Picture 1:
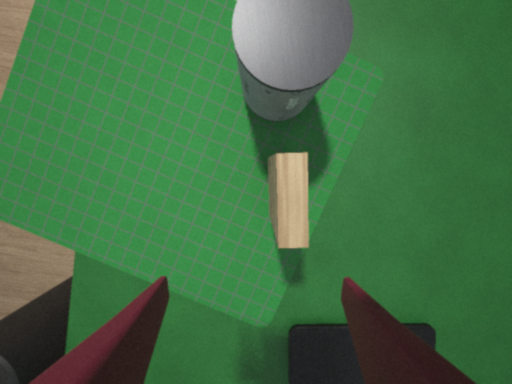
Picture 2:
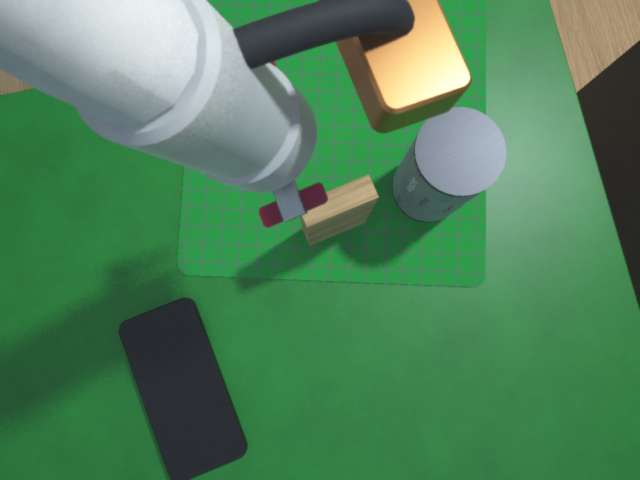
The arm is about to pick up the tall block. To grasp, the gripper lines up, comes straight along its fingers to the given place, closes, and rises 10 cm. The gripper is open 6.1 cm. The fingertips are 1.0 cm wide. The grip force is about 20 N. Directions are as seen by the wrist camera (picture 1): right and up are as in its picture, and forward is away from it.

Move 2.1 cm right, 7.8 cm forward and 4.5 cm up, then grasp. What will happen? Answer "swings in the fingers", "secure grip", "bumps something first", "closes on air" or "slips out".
secure grip

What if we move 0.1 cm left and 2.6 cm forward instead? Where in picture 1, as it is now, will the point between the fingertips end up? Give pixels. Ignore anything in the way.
(253, 268)

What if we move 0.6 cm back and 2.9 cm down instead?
(255, 380)

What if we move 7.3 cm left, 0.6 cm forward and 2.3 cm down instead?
(59, 345)
